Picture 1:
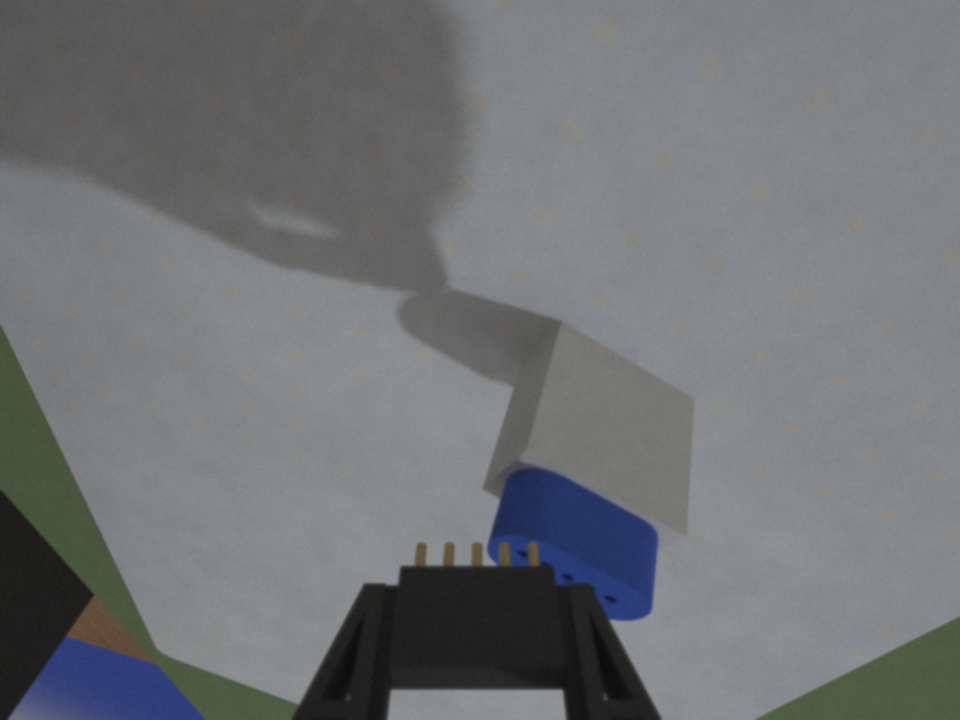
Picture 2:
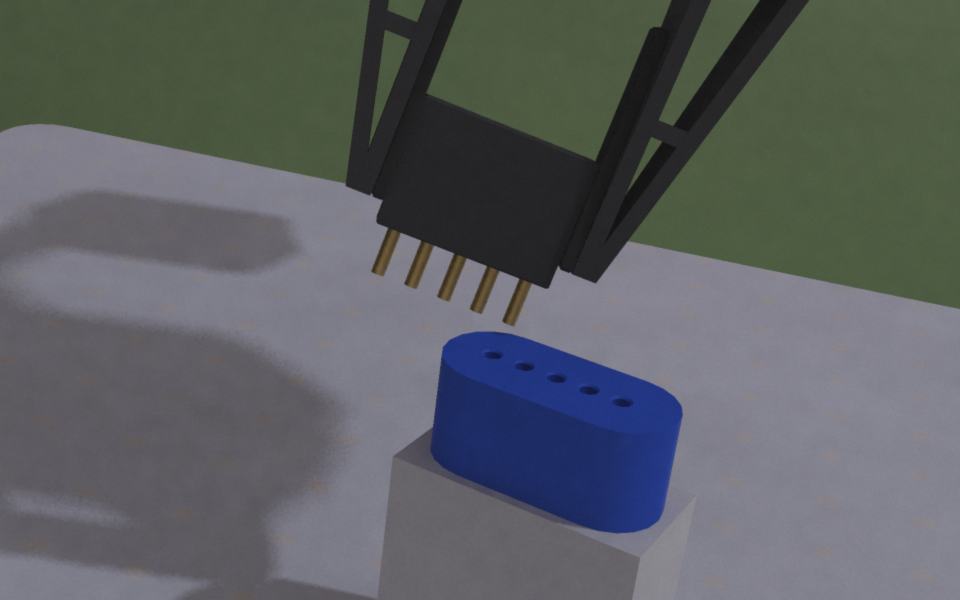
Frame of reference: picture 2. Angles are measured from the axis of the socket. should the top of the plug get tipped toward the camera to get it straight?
yes
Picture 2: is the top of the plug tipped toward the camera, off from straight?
no
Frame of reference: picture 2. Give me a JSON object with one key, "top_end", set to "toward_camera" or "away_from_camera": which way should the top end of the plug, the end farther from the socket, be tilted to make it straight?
{"top_end": "toward_camera"}
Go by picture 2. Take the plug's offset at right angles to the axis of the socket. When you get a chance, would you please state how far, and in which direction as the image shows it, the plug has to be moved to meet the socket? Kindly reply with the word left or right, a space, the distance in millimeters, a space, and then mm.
right 17.3 mm
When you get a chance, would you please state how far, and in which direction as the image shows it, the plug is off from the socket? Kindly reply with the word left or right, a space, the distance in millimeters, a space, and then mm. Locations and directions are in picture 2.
left 17.3 mm
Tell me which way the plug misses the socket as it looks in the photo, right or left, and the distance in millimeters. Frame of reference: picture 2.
Left, 17.3 millimeters
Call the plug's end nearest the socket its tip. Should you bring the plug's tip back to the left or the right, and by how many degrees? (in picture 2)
The right, 14°
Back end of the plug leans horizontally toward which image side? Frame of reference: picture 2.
Right
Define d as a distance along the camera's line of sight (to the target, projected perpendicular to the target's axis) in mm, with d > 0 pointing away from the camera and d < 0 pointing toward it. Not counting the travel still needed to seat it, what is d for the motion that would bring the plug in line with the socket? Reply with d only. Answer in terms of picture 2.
-11.4
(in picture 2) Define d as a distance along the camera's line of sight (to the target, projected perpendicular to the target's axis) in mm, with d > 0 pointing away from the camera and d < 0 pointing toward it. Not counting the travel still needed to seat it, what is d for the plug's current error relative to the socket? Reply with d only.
11.4
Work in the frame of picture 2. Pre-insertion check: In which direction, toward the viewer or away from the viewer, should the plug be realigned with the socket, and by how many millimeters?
Toward the viewer, 11.4 mm
